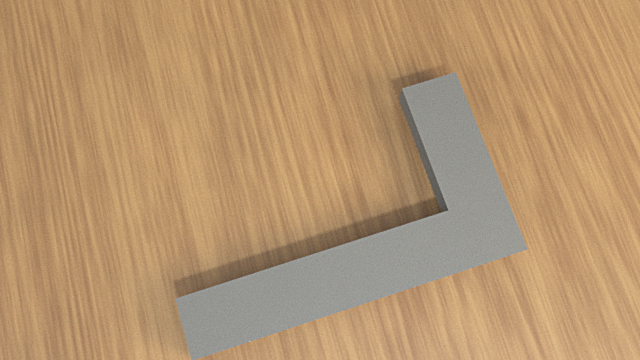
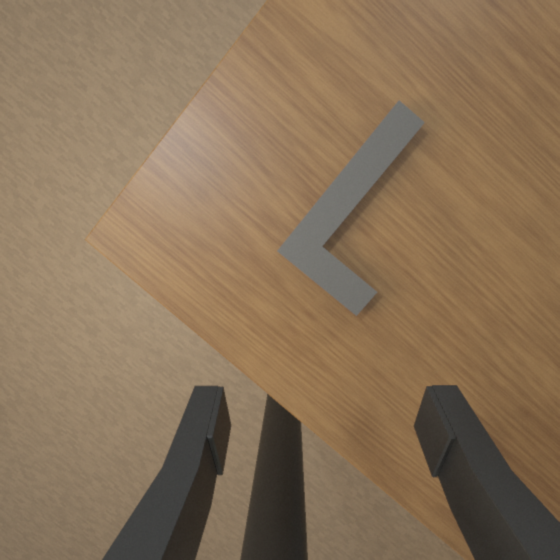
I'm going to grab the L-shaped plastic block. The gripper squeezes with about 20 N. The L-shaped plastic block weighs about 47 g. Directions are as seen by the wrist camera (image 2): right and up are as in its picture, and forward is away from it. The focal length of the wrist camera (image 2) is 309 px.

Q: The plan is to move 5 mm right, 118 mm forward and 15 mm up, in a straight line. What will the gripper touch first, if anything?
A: Nothing
